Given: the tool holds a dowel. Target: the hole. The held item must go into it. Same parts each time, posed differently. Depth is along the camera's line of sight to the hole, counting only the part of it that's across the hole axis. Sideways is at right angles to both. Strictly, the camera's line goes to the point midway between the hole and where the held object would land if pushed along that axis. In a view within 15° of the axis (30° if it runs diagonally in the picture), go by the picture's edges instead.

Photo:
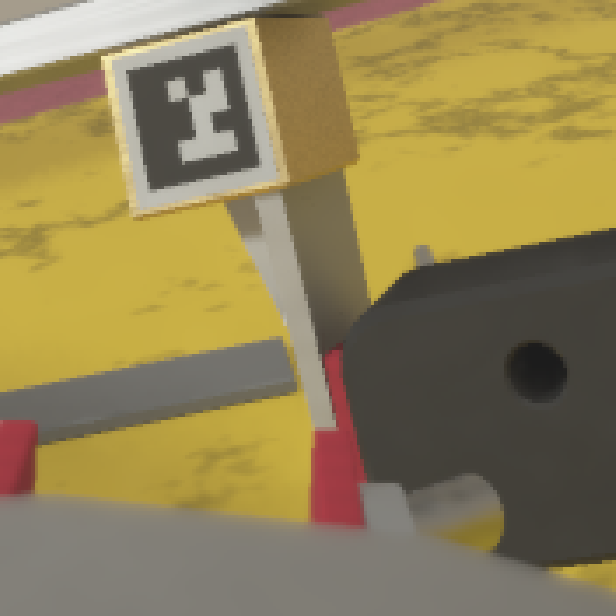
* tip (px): [473, 512]

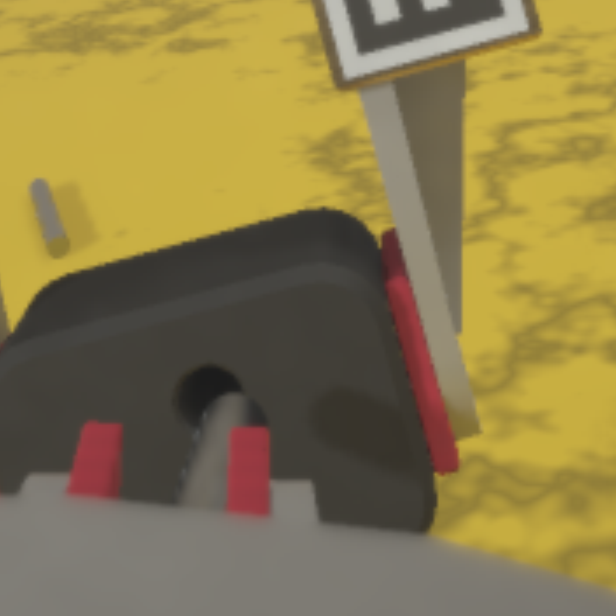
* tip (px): [234, 427]

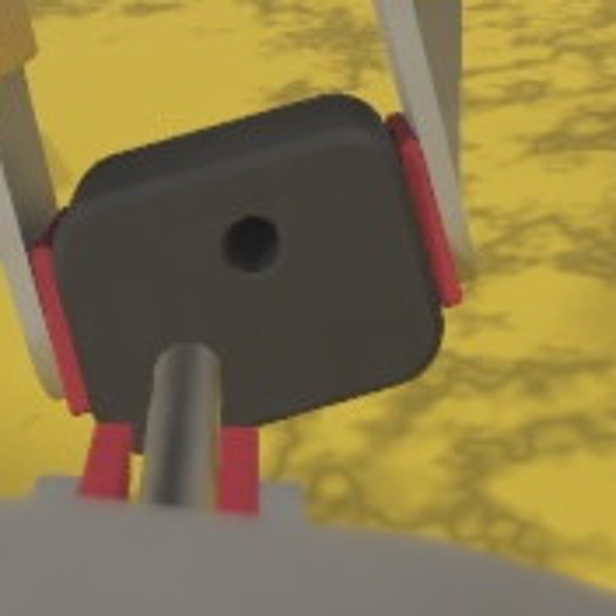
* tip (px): [188, 373]

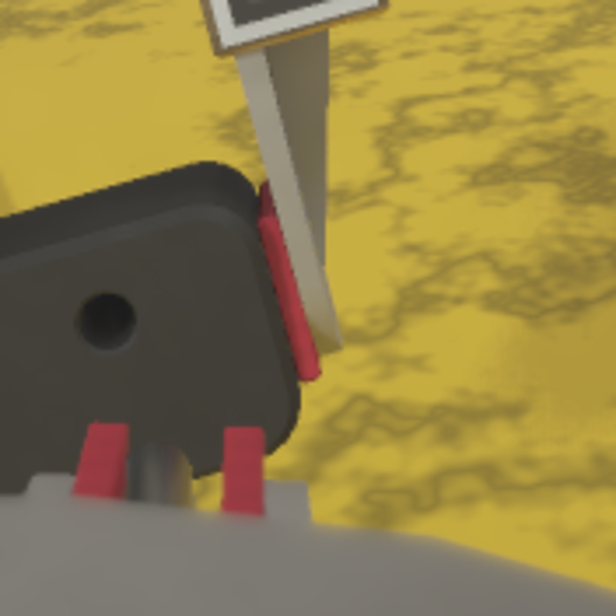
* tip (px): [156, 477]

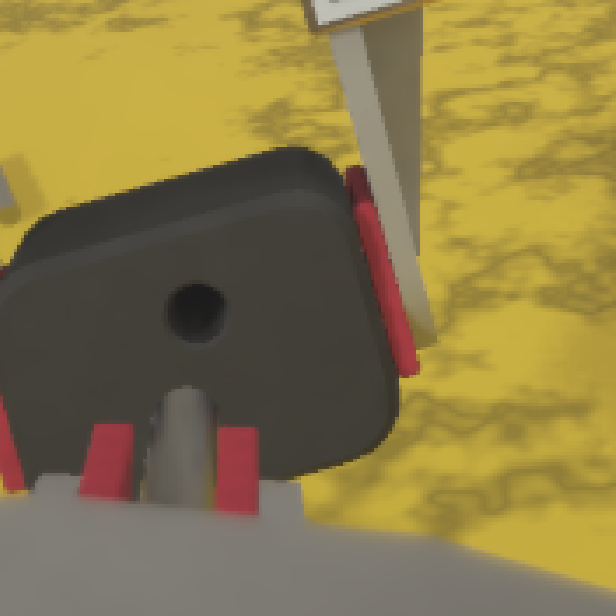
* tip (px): [186, 421]

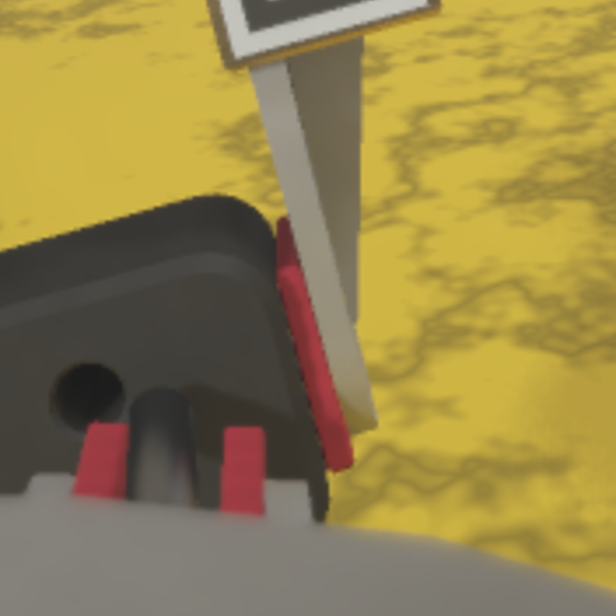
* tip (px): [159, 420]

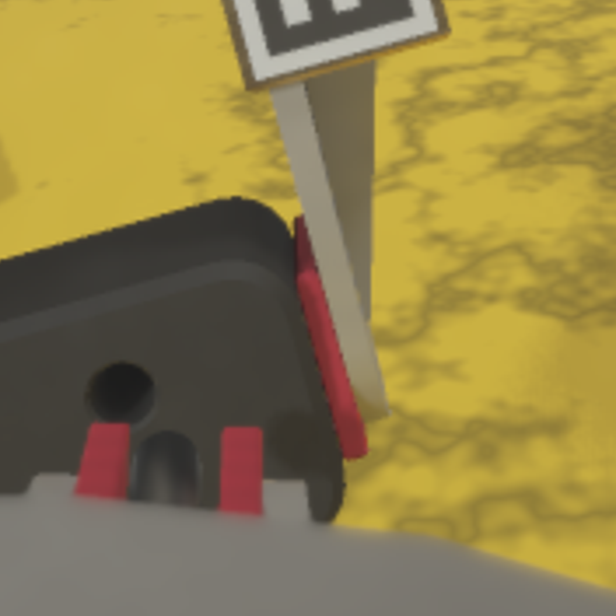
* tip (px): [166, 466]

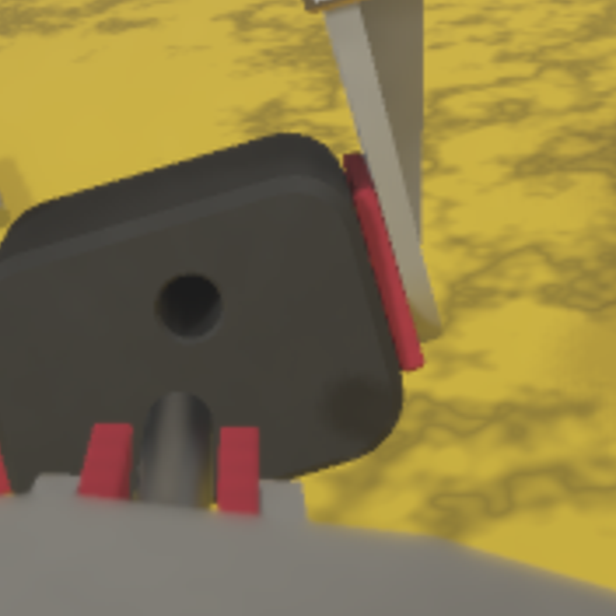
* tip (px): [178, 426]
